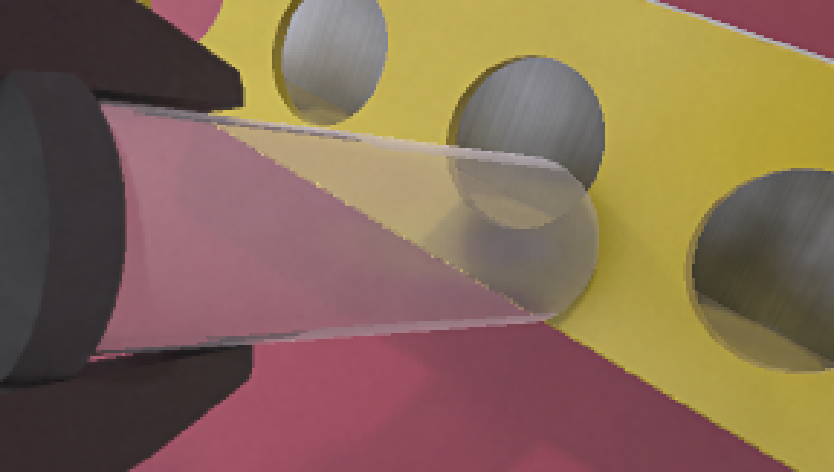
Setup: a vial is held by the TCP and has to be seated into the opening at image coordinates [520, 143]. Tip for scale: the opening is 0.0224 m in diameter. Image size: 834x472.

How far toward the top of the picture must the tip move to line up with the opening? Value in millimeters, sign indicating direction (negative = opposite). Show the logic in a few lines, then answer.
Tip at [524, 240], opening at [520, 143]
Gap along the axis ≈ 1.0 mm
Pushed straight in, it lands at [528, 240]
Its miss has a component of 97.3 px toward the bottom of the picture
Scale that way ≈ 7.7 px/mm
Offset = 97.3 / 7.7 = 12.6 mm
Final answer: +12.6
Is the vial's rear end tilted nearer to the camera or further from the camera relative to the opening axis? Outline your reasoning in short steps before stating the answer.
Tip at [524, 240]
50 mm back along its center line: [238, 232]
If it were straight, that would be at [267, 256]
The difference has a component of 31.4 px further from the camera
At about 7.77 px/mm, that's 31.4 / 7.77 = 4.0 mm
Its rear end leans asin(4.0 / 50) = 5° that way, so its tip points nearer to the camera
Final answer: Further
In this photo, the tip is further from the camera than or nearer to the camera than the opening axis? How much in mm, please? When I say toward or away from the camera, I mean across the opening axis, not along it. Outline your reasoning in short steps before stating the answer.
Tip at [524, 240], opening at [520, 143]
Gap along the axis ≈ 1.0 mm
Pushed straight in, it lands at [528, 240]
Its miss has a component of 12.4 px nearer to the camera
Scale that way ≈ 7.12 px/mm
Offset = 12.4 / 7.12 = 1.7 mm
Final answer: Nearer, 1.7 mm
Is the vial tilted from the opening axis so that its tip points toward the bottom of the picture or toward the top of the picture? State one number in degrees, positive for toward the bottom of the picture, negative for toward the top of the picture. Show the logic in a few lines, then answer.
Tip at [524, 240]
50 mm back along its center line: [238, 232]
If it were straight, that would be at [267, 256]
The difference has a component of 21.2 px toward the top of the picture
At about 10.56 px/mm, that's 21.2 / 10.56 = 2.0 mm
Its rear end leans asin(2.0 / 50) = 2° that way, so its tip points toward the bottom of the picture
Final answer: +2
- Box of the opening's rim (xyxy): [446, 55, 605, 228]
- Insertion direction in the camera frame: [0.70, -0.08, 0.71]
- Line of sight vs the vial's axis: 32°
